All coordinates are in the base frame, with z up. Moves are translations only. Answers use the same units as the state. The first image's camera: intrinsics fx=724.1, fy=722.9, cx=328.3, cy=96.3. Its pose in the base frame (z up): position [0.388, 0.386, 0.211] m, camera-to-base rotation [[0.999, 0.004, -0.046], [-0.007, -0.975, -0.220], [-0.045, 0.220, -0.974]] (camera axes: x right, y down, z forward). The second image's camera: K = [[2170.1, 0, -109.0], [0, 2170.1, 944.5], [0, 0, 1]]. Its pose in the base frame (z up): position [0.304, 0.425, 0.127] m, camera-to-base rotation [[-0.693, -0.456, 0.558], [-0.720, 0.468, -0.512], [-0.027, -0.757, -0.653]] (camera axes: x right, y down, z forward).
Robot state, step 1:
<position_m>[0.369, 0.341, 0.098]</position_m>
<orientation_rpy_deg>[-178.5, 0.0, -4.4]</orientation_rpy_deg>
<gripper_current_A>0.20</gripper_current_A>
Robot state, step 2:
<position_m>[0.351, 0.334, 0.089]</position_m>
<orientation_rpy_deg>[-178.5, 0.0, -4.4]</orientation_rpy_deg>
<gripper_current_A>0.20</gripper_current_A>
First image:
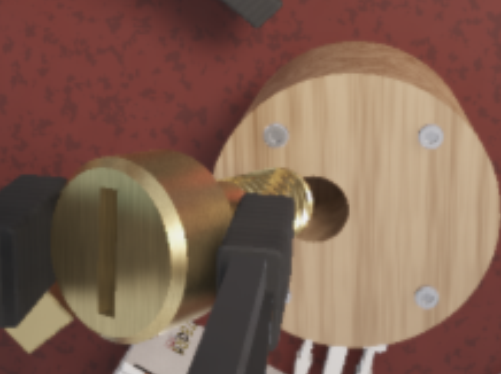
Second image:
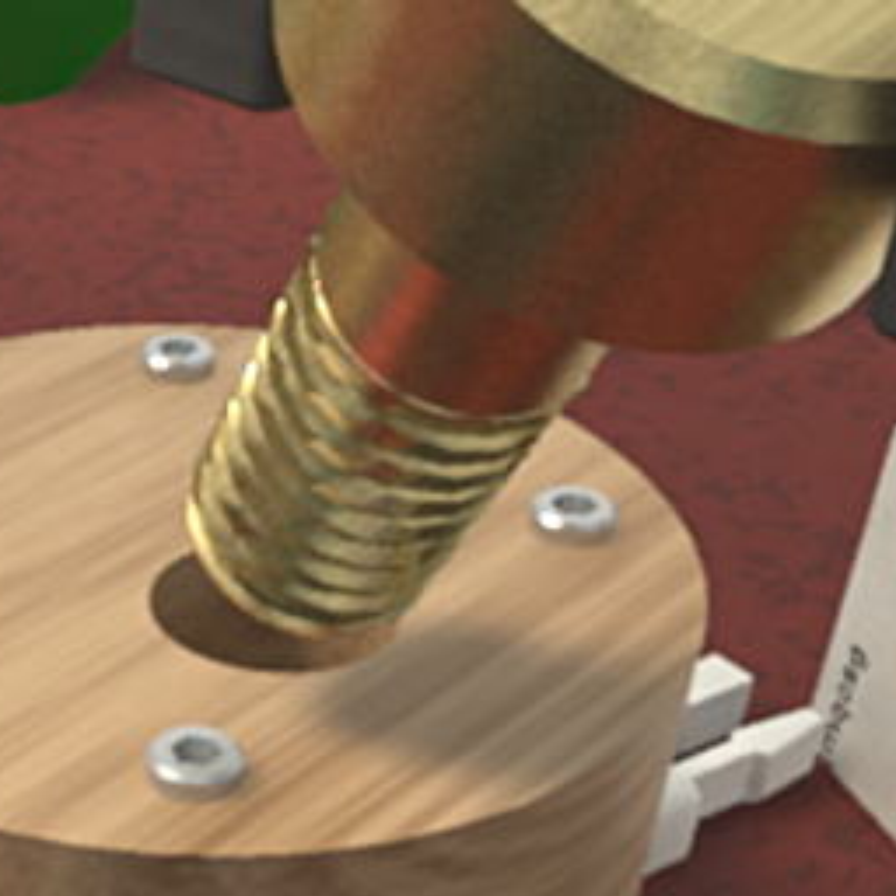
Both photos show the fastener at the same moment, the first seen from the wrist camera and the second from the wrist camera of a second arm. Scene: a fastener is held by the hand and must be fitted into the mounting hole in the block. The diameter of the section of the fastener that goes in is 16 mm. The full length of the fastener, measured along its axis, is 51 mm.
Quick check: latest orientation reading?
[-178.5, 0.0, -4.4]
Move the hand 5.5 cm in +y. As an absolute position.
[0.351, 0.389, 0.089]
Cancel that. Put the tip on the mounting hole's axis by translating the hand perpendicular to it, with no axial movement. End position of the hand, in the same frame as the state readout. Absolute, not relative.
[0.357, 0.328, 0.089]
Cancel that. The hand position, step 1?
[0.369, 0.341, 0.098]
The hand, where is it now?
[0.351, 0.334, 0.089]
